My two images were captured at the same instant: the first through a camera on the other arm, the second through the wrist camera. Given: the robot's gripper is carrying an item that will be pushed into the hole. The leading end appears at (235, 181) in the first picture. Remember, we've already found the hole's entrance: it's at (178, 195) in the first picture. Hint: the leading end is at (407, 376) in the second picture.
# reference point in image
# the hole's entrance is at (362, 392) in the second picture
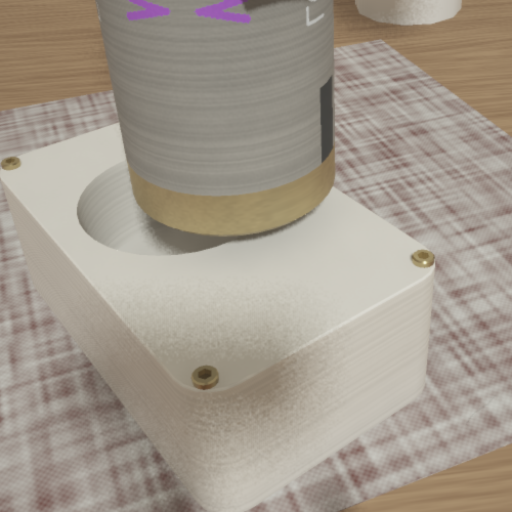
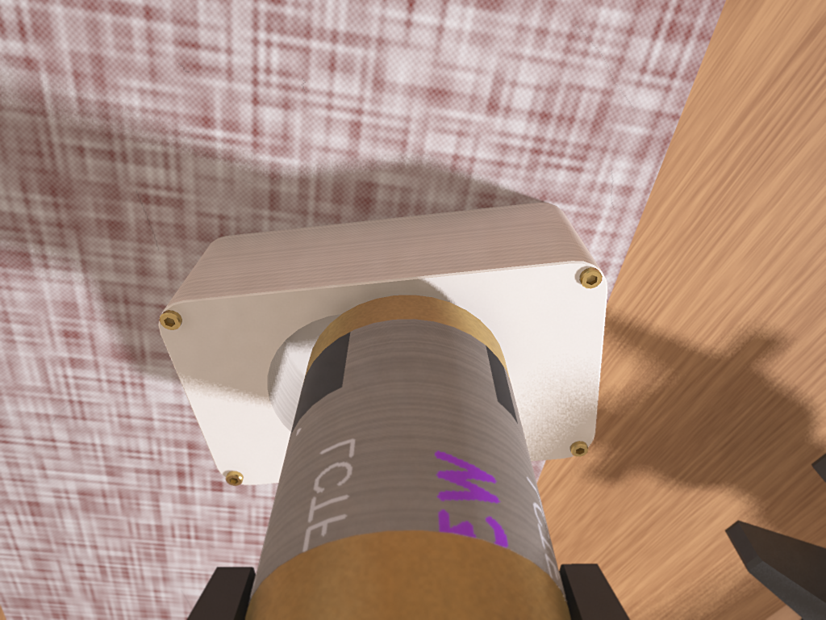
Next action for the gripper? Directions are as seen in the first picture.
Shift the item 17.3 mm left and 9.0 mm farther from the camera. Then push it straight in.
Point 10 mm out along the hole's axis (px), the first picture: (174, 167)
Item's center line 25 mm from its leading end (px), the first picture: (227, 104)
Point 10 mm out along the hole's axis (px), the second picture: (360, 413)
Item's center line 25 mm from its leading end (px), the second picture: (407, 436)
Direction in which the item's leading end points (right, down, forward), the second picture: [-0.01, -0.53, 0.85]
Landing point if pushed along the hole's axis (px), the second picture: (407, 360)
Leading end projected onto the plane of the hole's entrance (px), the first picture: (237, 204)
